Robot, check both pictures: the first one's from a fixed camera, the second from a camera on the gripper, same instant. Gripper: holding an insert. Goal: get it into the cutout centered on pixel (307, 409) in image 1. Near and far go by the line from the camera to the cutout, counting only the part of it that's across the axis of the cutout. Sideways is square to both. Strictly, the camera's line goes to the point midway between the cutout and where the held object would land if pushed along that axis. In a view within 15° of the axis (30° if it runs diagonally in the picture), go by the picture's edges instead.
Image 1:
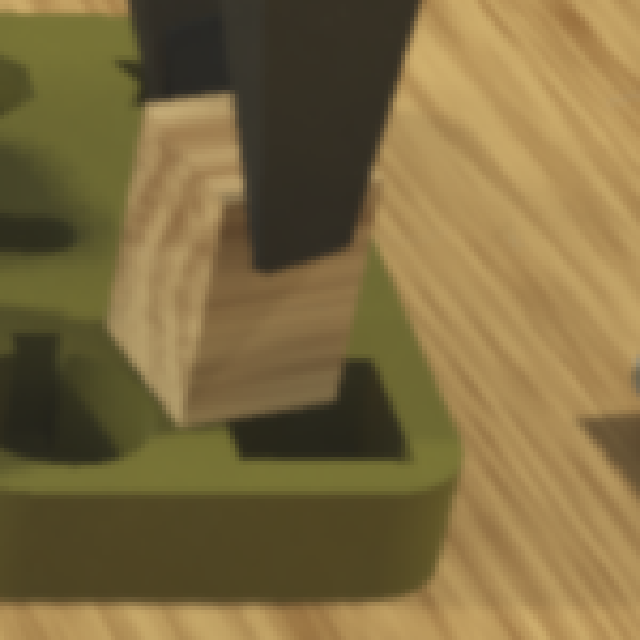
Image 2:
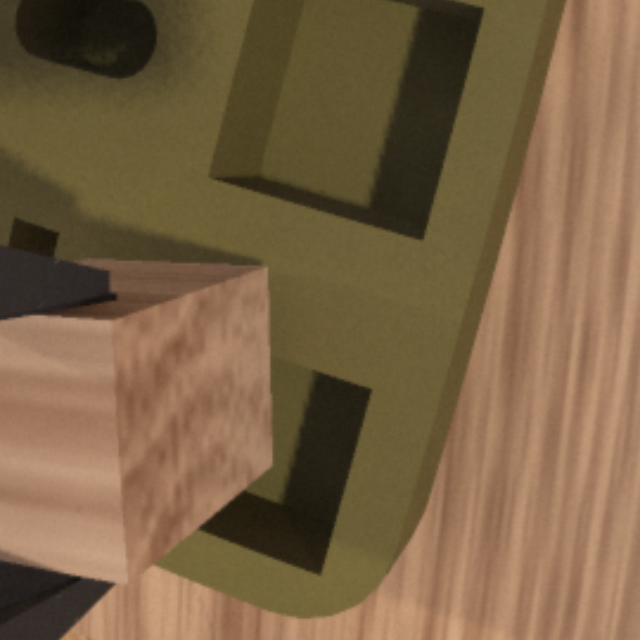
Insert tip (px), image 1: (219, 363)
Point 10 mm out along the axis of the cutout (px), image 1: (320, 347)
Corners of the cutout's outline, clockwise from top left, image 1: (202, 357), (373, 359), (416, 461), (239, 460)
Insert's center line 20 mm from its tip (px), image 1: (243, 242)
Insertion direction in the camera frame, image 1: [-0.10, 0.82, 0.57]
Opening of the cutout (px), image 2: (250, 451)
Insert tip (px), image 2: (177, 361)
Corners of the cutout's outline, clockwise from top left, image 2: (181, 324), (372, 389), (320, 575), (140, 506)
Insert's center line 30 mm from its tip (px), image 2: (40, 425)
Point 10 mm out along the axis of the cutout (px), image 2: (217, 473)
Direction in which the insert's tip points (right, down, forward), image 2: [0.25, -0.03, 0.97]
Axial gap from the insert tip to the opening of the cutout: 1.8 mm
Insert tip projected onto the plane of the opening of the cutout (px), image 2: (183, 358)
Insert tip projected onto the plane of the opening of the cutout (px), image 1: (217, 373)

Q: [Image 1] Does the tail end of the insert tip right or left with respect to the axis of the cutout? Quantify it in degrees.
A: Right, 1°

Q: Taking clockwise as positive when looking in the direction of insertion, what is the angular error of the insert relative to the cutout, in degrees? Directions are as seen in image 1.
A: -15°

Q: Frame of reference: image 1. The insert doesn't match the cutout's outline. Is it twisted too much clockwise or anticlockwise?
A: anticlockwise

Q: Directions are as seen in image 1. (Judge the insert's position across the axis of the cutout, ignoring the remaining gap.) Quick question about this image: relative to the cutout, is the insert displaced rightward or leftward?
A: It's displaced leftward.

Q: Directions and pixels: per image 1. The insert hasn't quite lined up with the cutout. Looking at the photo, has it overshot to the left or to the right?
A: It has overshot to the left.

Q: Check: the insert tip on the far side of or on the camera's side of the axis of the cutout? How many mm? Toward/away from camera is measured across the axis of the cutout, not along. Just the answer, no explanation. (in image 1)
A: Far side, 4.4 mm

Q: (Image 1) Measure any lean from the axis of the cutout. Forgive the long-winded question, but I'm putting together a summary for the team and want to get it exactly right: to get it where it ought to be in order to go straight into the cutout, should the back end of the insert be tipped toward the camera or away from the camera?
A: Away

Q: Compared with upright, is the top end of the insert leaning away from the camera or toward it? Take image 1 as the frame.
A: toward

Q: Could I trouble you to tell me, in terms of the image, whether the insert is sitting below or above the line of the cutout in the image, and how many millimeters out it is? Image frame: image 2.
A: Above, 13.5 mm

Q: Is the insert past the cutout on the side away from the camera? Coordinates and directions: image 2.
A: Yes

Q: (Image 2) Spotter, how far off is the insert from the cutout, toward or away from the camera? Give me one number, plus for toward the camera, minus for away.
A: -2.0 mm
